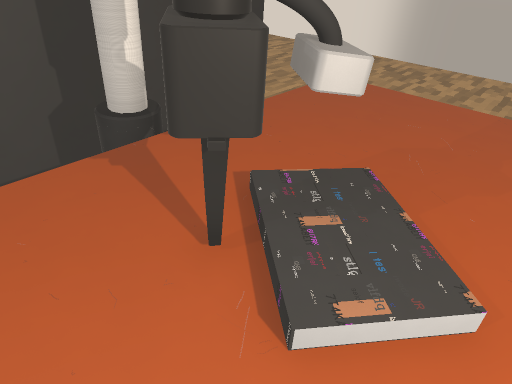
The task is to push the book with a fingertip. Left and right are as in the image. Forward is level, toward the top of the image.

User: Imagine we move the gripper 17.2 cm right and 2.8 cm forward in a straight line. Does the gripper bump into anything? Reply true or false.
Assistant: true
